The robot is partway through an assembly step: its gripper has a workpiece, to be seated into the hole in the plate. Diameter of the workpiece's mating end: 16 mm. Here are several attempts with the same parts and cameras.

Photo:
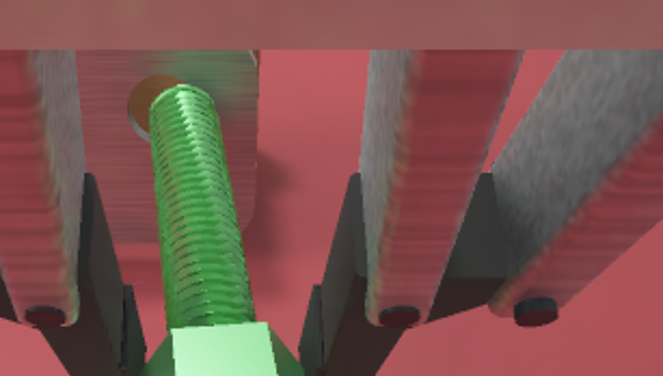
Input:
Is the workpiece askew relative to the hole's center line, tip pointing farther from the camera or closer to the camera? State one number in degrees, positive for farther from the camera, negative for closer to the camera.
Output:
-8

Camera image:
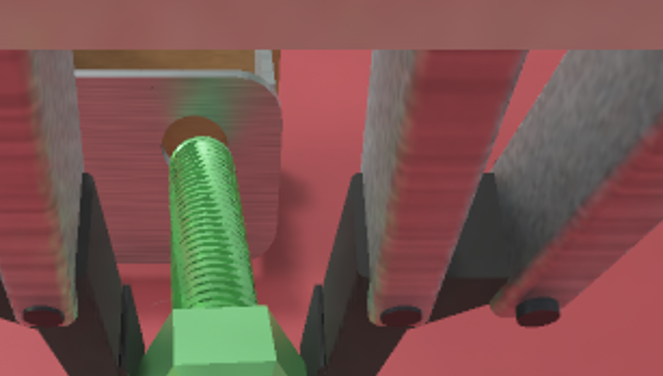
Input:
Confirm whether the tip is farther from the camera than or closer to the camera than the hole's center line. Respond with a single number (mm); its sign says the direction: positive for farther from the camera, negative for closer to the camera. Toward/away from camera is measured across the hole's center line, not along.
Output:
0.3
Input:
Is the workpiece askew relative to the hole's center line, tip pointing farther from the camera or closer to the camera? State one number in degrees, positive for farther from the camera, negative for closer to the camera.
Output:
4

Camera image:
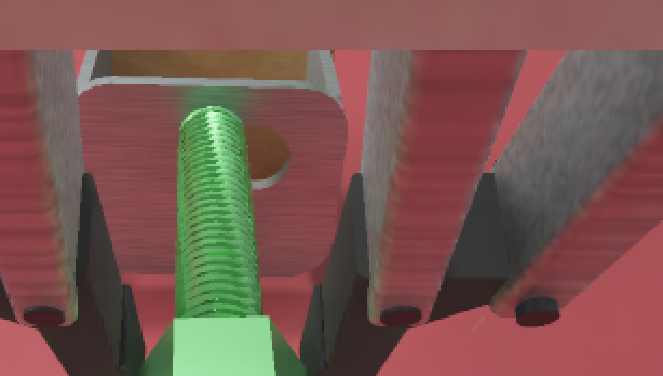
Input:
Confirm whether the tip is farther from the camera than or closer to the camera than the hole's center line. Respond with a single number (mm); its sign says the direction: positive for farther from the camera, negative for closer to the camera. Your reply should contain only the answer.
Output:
-7.5
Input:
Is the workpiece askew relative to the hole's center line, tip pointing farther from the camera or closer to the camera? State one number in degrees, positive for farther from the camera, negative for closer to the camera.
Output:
-2

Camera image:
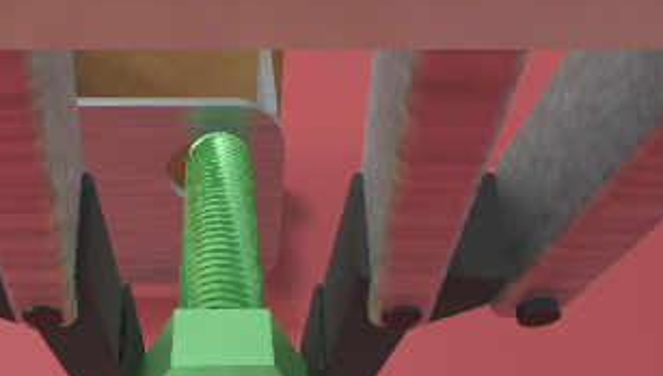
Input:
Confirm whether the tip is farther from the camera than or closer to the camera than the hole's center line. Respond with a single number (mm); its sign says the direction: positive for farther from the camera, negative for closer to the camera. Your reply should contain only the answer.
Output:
-7.6
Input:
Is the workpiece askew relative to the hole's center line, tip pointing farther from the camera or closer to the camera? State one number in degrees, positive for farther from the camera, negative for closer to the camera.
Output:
3

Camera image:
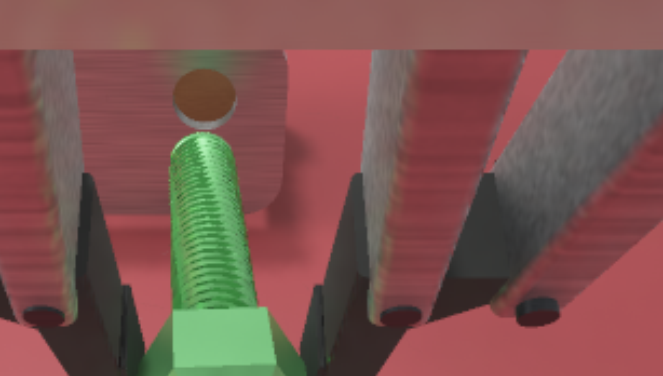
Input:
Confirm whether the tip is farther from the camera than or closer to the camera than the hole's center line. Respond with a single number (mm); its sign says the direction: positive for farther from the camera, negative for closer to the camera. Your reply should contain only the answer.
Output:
3.4
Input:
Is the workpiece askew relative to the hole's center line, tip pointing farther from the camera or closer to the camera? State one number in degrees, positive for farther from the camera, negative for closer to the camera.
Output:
5

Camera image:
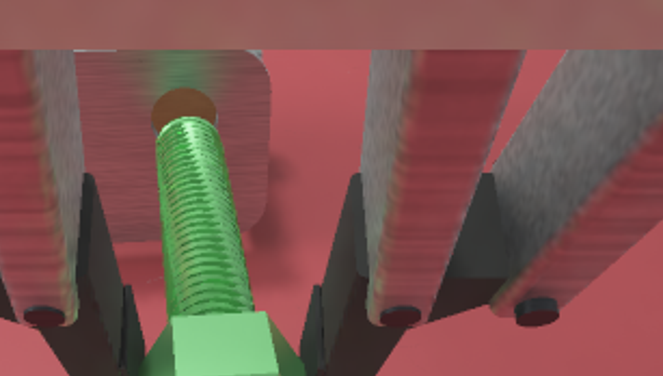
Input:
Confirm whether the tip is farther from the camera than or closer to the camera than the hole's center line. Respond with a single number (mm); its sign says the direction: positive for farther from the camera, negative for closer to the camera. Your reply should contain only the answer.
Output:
0.1
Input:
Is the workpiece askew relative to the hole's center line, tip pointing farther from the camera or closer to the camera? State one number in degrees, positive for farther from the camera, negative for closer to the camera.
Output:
0

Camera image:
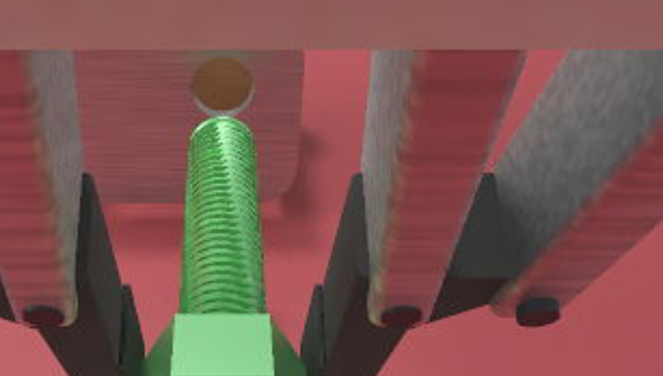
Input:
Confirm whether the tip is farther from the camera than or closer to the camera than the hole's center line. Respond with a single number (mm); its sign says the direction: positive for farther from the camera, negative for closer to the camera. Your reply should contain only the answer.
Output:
0.0
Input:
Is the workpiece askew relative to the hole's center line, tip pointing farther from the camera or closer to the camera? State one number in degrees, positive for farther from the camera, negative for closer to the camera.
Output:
0

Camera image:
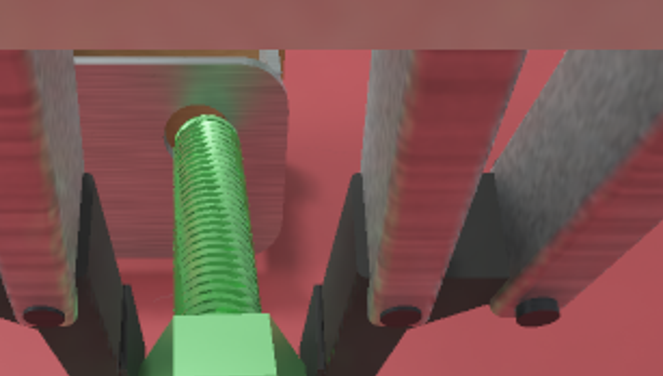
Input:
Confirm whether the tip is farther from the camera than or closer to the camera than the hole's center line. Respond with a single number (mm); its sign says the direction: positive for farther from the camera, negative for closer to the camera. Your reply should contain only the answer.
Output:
-0.8
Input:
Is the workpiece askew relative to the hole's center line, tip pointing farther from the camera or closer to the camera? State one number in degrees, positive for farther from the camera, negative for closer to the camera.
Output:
0
